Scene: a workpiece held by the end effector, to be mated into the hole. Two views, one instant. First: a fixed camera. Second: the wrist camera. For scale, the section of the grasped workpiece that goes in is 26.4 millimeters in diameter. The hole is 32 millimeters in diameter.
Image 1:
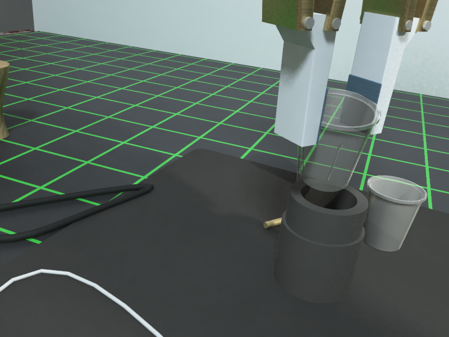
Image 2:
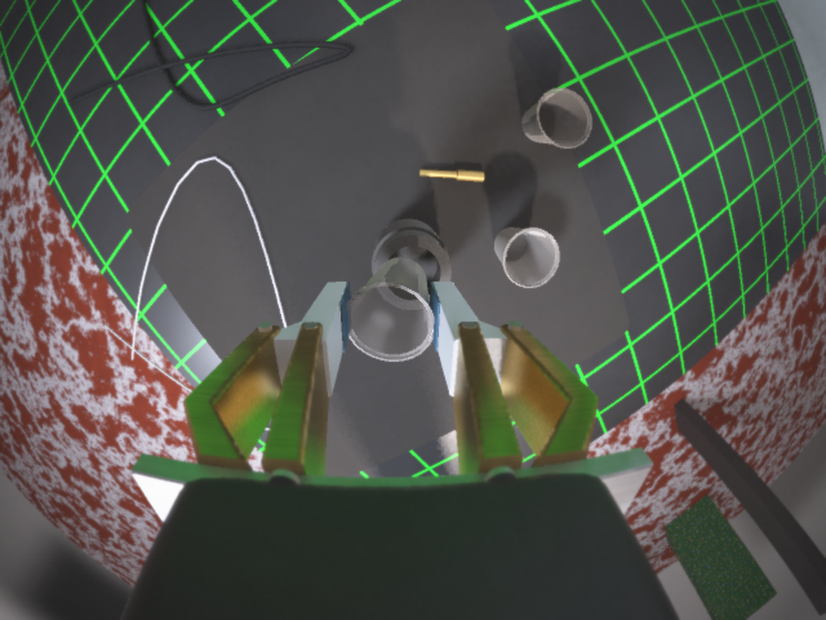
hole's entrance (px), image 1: (328, 195)
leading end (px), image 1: (324, 176)
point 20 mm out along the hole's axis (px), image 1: (335, 163)
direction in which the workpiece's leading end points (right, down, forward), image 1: [-0.04, 0.80, 0.60]
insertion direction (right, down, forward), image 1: [-0.09, 0.91, 0.41]
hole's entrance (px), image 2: (412, 273)
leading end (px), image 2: (401, 280)
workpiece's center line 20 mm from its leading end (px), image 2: (396, 298)
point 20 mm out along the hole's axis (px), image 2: (415, 284)
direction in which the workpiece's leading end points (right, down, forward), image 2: [0.10, -0.51, 0.85]
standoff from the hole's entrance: 13.4 mm
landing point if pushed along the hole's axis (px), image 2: (400, 273)
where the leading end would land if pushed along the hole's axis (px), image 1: (320, 198)
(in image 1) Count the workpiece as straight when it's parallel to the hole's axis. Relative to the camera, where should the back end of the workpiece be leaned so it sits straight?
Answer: Away from the camera
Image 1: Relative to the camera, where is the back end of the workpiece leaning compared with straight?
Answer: Toward the camera
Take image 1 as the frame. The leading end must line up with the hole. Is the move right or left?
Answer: right
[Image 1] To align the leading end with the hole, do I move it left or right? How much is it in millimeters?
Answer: right, 4.4 mm
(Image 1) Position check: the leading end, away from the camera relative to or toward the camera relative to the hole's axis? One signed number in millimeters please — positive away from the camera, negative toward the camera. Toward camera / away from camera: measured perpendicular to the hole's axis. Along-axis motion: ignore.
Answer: -5.1
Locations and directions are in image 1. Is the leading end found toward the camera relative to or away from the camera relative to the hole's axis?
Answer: toward
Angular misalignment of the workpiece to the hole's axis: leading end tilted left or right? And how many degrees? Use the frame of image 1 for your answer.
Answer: left, 1°
